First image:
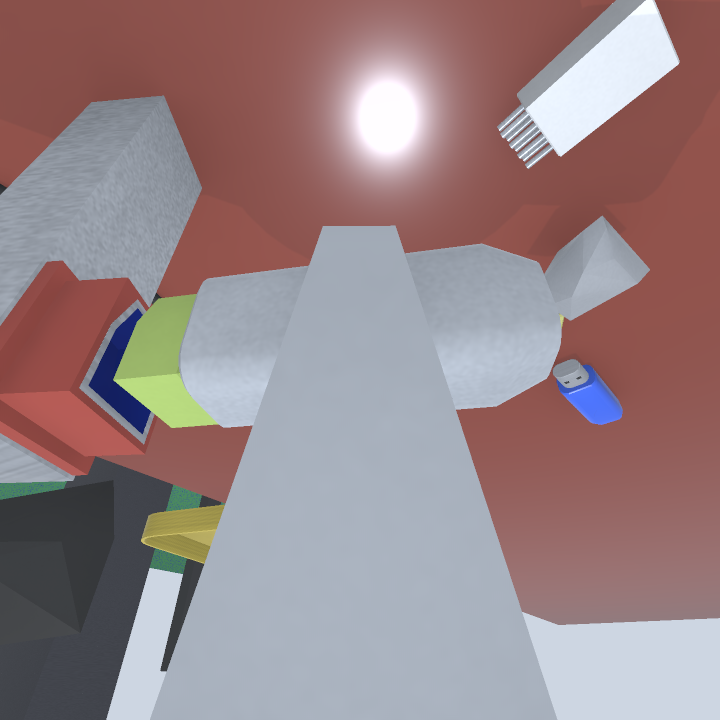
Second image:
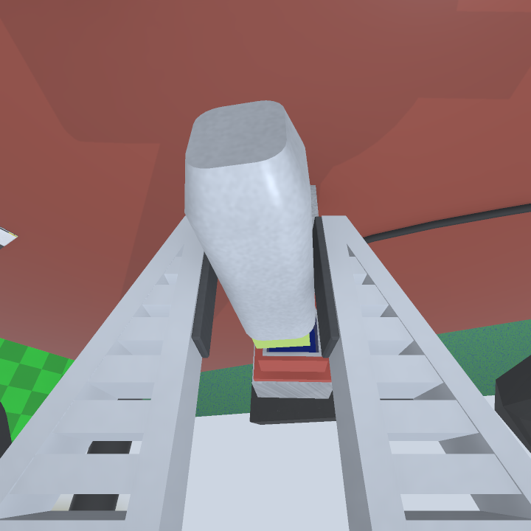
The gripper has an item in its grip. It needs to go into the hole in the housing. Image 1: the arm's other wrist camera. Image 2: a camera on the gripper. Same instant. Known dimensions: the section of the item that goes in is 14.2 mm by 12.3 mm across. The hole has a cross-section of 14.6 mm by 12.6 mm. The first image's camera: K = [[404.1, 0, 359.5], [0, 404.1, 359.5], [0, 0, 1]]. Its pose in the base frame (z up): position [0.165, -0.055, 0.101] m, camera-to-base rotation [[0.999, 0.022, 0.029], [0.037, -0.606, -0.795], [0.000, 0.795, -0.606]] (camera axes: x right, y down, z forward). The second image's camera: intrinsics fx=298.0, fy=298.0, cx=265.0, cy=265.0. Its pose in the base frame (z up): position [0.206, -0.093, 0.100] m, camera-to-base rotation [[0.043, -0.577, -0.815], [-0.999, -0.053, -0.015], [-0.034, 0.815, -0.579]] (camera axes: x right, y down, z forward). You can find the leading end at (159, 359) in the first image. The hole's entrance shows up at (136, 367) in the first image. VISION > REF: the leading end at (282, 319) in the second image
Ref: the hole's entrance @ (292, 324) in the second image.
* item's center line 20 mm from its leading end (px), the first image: (304, 344)
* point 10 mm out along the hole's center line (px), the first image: (205, 363)
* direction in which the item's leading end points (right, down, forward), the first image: [-0.99, 0.09, 0.12]
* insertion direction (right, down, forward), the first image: [-1.00, 0.05, 0.06]
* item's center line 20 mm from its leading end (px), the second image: (271, 273)
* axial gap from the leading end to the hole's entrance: 5 mm
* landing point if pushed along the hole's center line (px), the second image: (282, 327)
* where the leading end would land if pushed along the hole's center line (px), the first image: (125, 361)

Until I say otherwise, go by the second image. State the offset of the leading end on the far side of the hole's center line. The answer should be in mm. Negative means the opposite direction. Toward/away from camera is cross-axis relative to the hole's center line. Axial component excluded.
-1

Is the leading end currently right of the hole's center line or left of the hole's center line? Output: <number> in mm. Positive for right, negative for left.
-2

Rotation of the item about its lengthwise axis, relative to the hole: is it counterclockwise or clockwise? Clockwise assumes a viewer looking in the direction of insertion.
counterclockwise

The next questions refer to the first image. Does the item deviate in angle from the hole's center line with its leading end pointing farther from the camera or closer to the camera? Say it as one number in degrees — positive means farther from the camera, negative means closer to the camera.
3.5

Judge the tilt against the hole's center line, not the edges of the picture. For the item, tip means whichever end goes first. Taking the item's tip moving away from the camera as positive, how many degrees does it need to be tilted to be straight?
-3.5°

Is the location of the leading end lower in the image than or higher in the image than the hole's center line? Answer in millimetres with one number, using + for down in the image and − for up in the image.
-1
